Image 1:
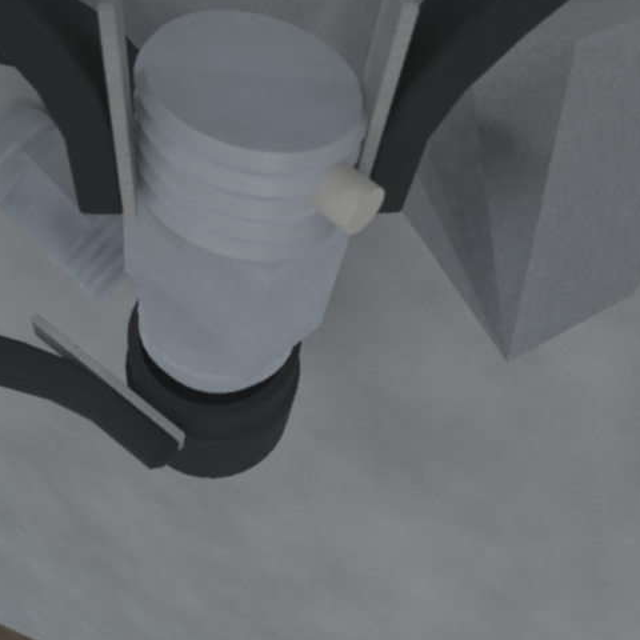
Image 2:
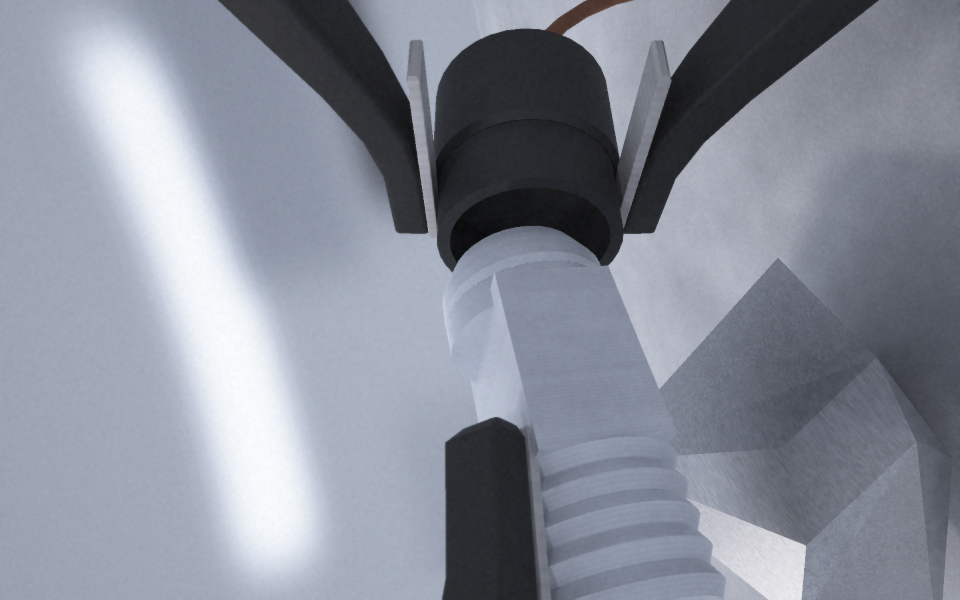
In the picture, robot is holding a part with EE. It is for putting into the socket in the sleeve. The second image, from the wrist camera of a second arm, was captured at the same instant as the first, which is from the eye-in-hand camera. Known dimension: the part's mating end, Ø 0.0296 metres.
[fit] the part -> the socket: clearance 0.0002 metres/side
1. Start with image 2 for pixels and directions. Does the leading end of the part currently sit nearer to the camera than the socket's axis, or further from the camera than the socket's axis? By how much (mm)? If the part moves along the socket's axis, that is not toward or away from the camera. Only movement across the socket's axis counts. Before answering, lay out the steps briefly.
Image 2: tip at (517, 272), socket at (529, 243)
Image 1: tip at (215, 338), socket at (214, 334)
Let g be the gap along the axis, d the offset away from image 2's camera, and s the offset to the right in image 2
s ≈ -2.7 mm
In image 2 it looks 5.1 mm out along the axis: 0.78 g + 0.62 d + 0.01 s = 5.1
In image 1 it looks 0.3 mm across the axis (right is positive): 0.85 d + 0.52 s = 0.3
Solving: g = 5.0 mm, d = 2.0 mm
Answer: 2.0 mm further
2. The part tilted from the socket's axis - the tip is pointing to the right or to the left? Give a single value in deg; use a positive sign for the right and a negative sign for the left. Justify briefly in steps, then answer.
Tip at (517, 272)
50 mm back along its center line: (592, 542)
If it were straight, that would be at (529, 554)
The difference has a component of 63.2 px to the right
At about 7.08 px/mm, that's 63.2 / 7.08 = 8.9 mm
Its back end leans asin(8.9 / 50) = 10° that way, so its tip points to the left
Answer: -10
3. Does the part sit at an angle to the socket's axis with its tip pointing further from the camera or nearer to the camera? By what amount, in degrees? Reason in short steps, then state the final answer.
If it were straight, the part would be seen about 54° from end-on
It's seen about 52° from end-on
Its back end leans 54 - 52 = 2° nearer to the camera, so its tip points further from the camera
Answer: 2° further
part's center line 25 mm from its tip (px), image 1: (227, 254)
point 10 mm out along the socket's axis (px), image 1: (215, 311)
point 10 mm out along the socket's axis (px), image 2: (532, 287)
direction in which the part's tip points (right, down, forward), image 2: [-0.19, -0.79, 0.58]
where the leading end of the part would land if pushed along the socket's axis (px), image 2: (516, 251)
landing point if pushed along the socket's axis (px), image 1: (214, 349)
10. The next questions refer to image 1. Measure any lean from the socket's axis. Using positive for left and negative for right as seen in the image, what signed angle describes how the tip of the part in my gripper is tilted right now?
3°
